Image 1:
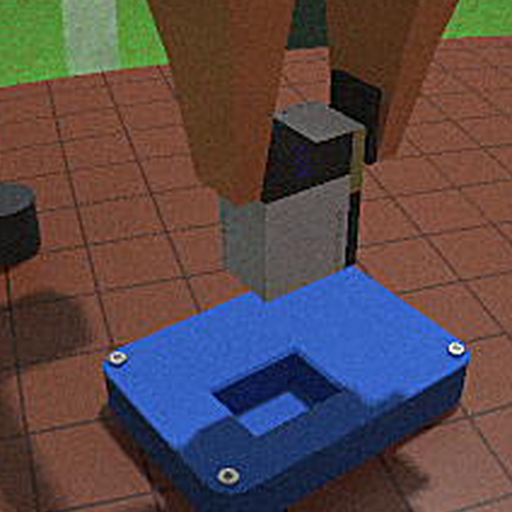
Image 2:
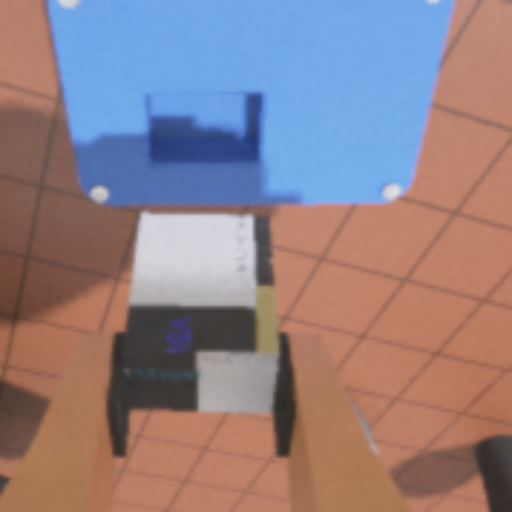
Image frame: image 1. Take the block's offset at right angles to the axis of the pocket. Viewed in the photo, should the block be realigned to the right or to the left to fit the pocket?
Left
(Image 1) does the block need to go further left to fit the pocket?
yes
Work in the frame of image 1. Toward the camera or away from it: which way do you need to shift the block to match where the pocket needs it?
Away
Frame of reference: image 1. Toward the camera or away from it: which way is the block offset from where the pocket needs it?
Toward
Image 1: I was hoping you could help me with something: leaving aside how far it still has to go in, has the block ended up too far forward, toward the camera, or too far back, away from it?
forward
